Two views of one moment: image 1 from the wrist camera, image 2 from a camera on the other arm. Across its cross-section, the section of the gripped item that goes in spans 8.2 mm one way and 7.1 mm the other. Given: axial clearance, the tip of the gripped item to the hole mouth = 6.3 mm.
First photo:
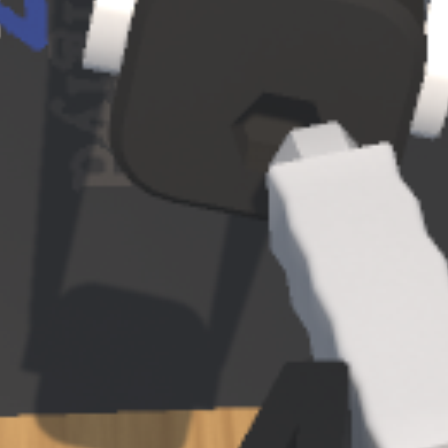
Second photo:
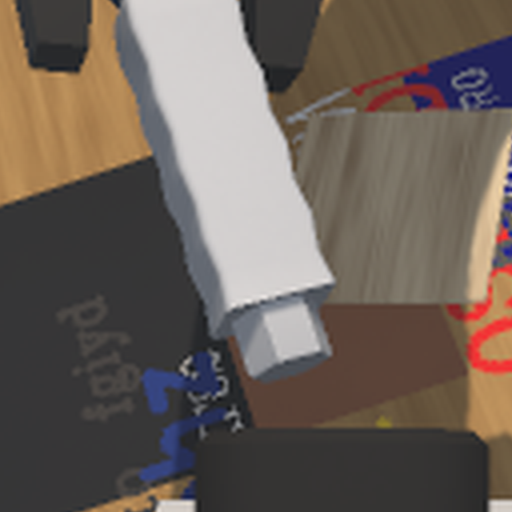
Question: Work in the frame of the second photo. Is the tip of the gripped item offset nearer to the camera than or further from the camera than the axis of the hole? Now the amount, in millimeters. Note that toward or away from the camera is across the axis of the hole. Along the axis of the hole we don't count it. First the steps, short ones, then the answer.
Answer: The second photo: tip at x=292, y=367, hole at x=323, y=437
The first photo: tip at x=314, y=156, hole at x=279, y=135
Let g be the gap along the axis, d the offset away from the second photo's camera, and s the offset to the right in the second photo
s ≈ -2.9 mm
In the second photo it looks 6.4 mm out along the axis: 1.0 g - 0.05 d = 6.4
In the first photo it looks 1.6 mm out along the axis: 0.47 g + 0.88 d - 0.11 s = 1.6
Solving: g = 6.3 mm, d = -1.9 mm
Answer: nearer, 1.9 mm

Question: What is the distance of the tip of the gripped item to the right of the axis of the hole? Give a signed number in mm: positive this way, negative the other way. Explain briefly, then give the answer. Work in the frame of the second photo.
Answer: Tip at x=292, y=367, hole at x=323, y=437
Gap along the axis ≈ 6.3 mm
Pushed straight in, it lands at x=292, y=435
Its miss has a component of 31.1 px to the left
Scale that way ≈ 10.86 px/mm
Offset = 31.1 / 10.86 = 2.9 mm
Answer: -2.9

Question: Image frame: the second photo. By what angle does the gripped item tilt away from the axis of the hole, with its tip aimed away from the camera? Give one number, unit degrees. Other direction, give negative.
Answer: -8

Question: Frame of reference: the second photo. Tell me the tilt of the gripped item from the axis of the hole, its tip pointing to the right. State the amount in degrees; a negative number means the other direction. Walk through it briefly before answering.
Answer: Tip at x=292, y=367
30 mm back along its center line: x=190, y=70
If it were straight, that would be at x=292, y=41
The difference has a component of 102.6 px to the left
At about 10.78 px/mm, that's 102.6 / 10.78 = 9.5 mm
Its tail end leans asin(9.5 / 30) = 18° that way, so its tip points to the right
Answer: +18

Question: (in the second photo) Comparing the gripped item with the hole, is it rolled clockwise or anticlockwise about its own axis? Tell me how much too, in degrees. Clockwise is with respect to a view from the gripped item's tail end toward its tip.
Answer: anticlockwise, 15°
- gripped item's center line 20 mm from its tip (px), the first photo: x=382, y=317
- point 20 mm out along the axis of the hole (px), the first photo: x=269, y=254
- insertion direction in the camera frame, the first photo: [-0.04, -0.35, 0.93]
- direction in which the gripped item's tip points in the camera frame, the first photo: [-0.32, -0.51, 0.80]
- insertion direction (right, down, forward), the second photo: [0.00, 1.00, -0.02]
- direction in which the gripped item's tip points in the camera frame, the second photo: [0.32, 0.94, -0.14]
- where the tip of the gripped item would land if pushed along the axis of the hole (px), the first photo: x=315, y=122

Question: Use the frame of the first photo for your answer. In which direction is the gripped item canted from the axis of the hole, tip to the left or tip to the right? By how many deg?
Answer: left, 17°

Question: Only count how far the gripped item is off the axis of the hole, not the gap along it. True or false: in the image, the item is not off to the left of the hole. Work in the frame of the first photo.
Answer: True

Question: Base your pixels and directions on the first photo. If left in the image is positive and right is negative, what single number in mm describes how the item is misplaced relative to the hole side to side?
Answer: -3.1 mm
